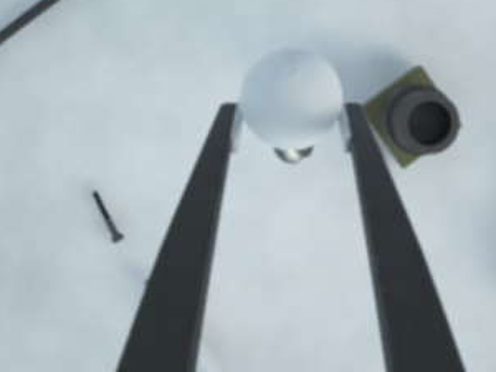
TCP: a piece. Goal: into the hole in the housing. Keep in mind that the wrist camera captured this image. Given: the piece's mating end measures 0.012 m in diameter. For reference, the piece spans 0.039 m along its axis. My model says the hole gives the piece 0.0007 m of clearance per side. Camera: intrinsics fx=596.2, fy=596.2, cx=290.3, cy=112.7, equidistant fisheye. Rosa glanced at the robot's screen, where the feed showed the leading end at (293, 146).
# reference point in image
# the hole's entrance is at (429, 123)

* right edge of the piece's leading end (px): (313, 146)
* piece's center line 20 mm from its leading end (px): (291, 112)
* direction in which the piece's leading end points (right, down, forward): [0.03, 0.48, 0.87]

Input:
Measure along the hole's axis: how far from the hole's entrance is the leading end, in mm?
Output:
Hard to tell from nearly end-on: probably 0 to 16 mm. A side view would help.
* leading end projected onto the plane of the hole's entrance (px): (293, 145)
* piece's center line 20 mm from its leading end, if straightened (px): (292, 155)

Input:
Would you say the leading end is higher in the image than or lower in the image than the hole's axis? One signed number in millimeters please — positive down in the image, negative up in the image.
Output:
6.2

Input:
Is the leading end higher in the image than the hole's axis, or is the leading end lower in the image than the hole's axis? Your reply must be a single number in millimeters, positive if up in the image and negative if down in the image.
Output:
-6.2

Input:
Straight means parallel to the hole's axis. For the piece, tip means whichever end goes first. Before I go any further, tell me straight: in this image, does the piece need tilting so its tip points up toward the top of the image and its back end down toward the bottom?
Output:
Yes

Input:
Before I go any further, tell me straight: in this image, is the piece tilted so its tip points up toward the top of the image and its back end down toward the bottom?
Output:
No
